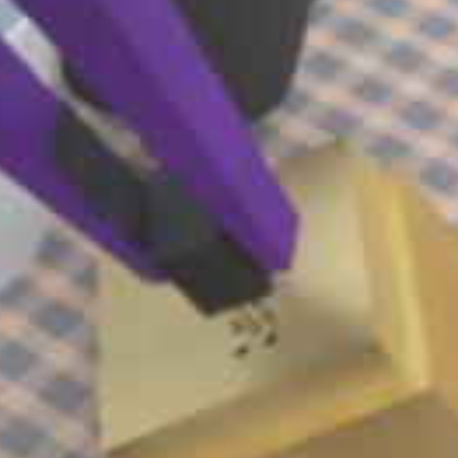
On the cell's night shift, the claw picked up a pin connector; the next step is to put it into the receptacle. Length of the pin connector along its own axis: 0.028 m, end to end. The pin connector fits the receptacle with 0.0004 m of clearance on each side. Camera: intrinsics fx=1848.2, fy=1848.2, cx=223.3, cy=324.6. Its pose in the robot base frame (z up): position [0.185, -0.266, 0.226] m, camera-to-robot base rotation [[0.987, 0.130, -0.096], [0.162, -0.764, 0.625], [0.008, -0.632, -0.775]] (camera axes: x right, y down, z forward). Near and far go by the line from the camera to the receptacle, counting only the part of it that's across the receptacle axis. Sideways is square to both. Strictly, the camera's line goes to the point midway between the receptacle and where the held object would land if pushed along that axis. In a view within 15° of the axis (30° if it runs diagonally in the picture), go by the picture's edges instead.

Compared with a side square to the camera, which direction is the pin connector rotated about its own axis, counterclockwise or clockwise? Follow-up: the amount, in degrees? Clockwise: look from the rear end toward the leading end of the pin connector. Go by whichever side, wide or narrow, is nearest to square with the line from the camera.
29° clockwise
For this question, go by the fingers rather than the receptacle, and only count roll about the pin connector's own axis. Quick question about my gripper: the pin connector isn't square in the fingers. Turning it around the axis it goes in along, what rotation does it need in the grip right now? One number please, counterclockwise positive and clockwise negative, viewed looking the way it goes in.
-16°
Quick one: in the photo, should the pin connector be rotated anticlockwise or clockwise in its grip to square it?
It should be rotated clockwise in its grip.
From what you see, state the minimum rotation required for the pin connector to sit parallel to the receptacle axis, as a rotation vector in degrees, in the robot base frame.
[-3, -4, -2]
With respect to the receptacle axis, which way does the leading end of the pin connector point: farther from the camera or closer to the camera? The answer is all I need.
farther
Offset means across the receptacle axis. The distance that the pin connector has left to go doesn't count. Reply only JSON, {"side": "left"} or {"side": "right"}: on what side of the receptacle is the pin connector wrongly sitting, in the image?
{"side": "right"}
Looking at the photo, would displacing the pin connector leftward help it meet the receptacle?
Yes
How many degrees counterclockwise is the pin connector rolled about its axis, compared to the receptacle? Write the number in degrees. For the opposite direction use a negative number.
-2
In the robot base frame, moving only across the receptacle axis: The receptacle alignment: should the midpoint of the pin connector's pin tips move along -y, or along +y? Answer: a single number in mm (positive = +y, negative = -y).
-2.1
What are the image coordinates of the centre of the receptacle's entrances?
[252, 317]
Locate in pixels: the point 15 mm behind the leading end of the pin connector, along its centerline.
[223, 249]
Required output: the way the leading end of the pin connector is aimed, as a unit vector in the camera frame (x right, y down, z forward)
[0.47, 0.47, 0.75]
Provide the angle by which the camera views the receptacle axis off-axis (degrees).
47
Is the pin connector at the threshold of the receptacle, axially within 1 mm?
yes
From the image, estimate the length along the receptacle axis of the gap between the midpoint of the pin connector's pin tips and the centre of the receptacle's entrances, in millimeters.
0.8
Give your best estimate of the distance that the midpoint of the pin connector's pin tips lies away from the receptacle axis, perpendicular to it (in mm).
3.9
